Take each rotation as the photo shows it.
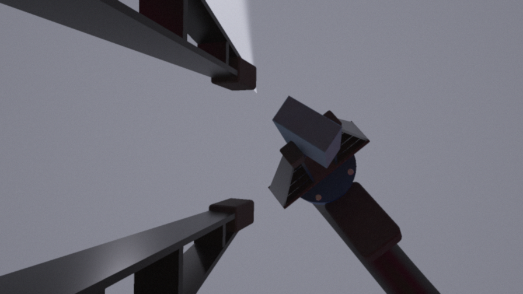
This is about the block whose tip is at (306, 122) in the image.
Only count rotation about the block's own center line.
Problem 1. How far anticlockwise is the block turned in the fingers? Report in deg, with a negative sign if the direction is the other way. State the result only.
18
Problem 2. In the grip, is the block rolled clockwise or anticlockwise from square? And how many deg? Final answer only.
Anticlockwise, 18°
